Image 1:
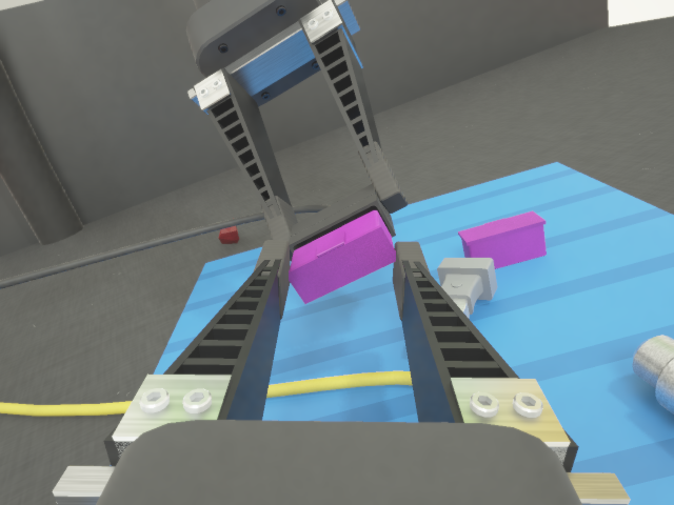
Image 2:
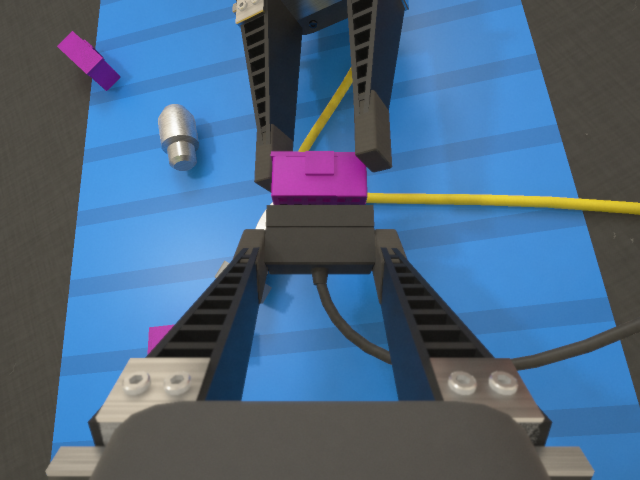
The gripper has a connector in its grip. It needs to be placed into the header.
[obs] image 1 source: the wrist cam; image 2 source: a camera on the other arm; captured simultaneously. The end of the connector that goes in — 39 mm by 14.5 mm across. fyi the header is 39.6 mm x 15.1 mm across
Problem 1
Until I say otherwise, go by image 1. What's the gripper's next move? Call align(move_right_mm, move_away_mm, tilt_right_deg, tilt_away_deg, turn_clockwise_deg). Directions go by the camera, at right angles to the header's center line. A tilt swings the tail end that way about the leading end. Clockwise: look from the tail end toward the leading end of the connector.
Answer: align(-0.2, 0.2, 0, 0, 0)
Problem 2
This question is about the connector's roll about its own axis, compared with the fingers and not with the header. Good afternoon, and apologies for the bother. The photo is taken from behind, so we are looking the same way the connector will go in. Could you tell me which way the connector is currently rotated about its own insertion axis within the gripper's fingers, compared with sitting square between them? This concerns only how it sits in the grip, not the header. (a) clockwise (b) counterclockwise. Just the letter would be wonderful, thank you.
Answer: b
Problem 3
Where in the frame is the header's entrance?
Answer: (341, 240)
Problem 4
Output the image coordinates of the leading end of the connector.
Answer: (341, 244)
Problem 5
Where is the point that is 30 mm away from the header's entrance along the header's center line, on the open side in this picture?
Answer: (341, 274)
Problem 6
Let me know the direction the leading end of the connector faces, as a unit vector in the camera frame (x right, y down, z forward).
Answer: [0.02, -0.43, 0.90]
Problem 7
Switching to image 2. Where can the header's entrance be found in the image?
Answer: (319, 213)
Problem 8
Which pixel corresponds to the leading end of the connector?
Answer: (319, 203)
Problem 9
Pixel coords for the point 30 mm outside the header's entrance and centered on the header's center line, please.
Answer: (319, 149)
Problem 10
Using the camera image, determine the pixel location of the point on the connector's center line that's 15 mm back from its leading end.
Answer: (319, 170)
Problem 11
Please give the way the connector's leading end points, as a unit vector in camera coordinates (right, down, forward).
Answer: [-0.01, 0.95, -0.32]
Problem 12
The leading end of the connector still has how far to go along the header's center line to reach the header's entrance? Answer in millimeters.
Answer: 4.6 mm
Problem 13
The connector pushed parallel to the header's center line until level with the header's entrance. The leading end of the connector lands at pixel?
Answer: (319, 213)
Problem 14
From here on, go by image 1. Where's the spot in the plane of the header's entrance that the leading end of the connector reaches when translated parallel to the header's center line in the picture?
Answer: (341, 240)
